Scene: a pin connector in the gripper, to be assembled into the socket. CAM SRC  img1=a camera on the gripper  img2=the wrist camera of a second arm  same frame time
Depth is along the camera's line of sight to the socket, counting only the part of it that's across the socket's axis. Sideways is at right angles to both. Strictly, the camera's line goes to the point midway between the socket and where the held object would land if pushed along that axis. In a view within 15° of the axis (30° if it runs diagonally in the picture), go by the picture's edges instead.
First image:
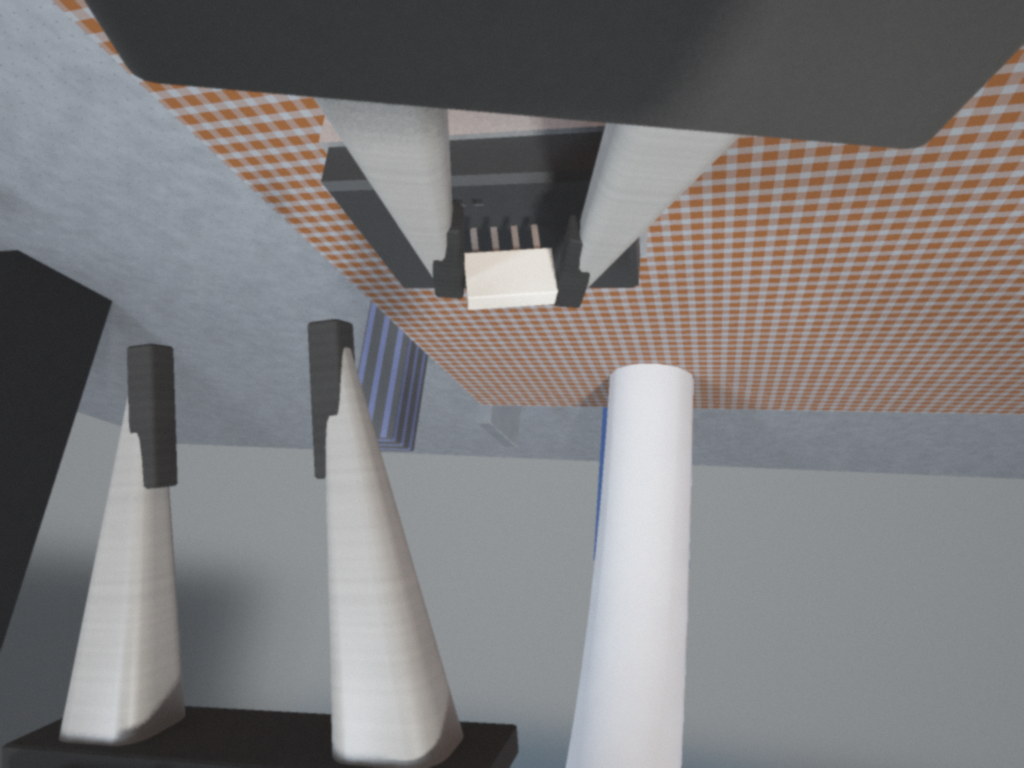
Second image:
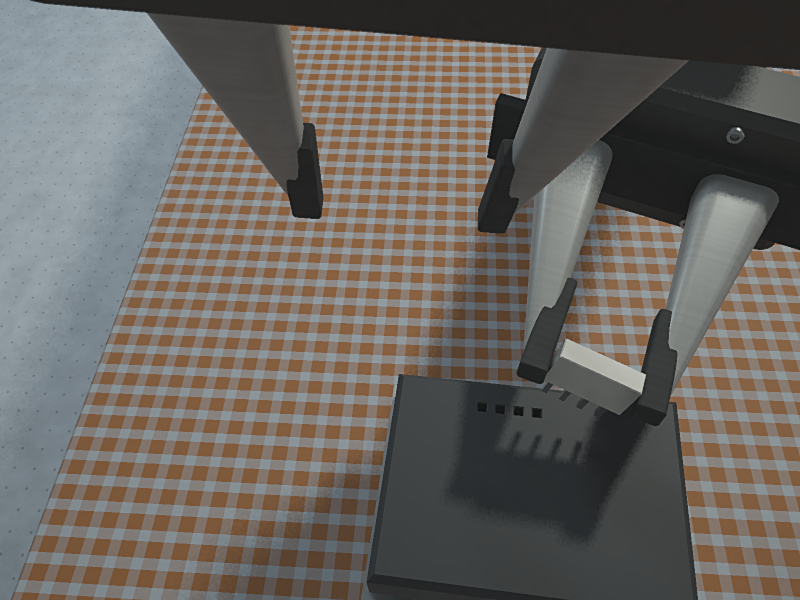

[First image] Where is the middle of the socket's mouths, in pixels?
(449, 203)
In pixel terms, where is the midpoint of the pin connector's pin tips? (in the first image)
(503, 228)
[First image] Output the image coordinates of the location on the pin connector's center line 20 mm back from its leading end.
(512, 298)
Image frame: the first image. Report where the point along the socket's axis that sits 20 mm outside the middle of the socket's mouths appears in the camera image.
(439, 271)
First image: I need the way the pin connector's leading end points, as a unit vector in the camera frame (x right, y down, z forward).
[-0.11, -0.93, 0.35]
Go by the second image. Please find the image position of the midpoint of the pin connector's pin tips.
(570, 402)
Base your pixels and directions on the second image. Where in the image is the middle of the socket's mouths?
(509, 410)
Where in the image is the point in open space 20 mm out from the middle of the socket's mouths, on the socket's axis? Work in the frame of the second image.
(517, 375)
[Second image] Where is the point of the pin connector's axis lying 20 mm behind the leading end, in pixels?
(602, 366)
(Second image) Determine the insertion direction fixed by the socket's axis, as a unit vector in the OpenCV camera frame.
[0.03, 0.57, 0.82]
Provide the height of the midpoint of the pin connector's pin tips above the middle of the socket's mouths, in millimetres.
8 mm
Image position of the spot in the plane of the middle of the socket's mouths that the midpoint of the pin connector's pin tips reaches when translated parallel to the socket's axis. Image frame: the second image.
(565, 415)
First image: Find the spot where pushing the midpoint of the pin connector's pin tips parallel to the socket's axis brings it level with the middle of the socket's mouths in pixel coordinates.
(506, 200)
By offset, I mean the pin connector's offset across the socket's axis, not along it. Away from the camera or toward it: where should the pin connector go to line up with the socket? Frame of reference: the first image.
Away from it
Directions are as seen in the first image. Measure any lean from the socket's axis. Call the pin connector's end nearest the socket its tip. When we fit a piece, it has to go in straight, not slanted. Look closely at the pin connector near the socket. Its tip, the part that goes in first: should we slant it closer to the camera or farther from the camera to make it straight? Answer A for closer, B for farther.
A
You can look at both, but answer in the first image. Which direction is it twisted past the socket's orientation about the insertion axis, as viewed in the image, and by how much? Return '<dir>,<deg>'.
clockwise,15
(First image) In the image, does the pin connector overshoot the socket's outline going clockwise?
Yes.
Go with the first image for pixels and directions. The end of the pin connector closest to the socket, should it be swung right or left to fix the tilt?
It should be swung right.
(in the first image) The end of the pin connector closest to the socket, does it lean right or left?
It leans left.
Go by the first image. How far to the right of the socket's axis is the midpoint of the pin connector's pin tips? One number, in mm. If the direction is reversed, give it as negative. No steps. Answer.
+15
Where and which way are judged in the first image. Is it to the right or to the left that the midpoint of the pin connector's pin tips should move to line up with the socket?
Left
